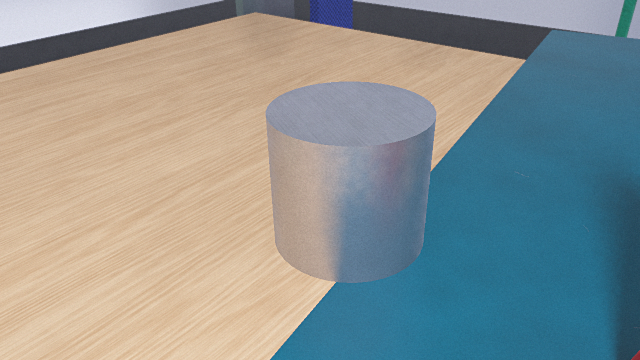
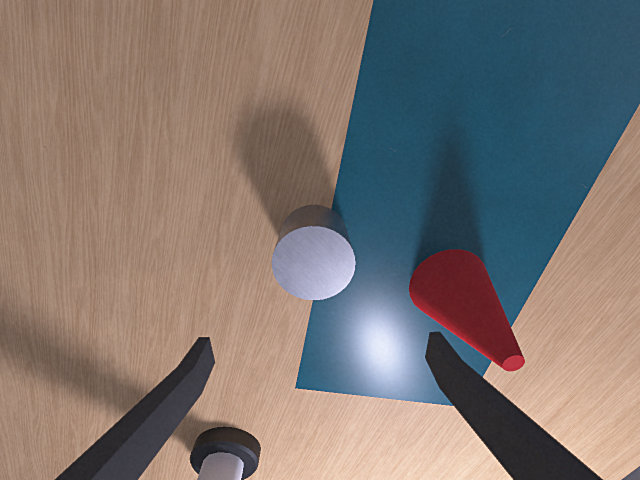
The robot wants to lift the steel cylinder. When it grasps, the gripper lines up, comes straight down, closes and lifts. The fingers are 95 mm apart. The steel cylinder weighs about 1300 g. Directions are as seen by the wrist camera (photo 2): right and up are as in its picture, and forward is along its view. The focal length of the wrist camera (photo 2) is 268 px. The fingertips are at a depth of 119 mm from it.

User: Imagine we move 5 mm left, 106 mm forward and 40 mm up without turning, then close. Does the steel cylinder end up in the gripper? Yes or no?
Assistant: Yes

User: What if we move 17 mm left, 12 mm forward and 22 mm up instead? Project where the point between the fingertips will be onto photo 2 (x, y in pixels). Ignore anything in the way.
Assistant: [285, 292]

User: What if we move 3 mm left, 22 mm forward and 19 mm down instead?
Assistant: [314, 367]

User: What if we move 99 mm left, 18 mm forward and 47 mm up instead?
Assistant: [127, 241]

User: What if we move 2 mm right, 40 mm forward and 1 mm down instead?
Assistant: [323, 322]

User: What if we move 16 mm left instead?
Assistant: [283, 347]

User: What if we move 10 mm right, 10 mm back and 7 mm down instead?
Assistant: [344, 374]

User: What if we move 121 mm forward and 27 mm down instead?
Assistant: [320, 323]

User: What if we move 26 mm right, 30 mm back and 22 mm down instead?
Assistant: [398, 449]
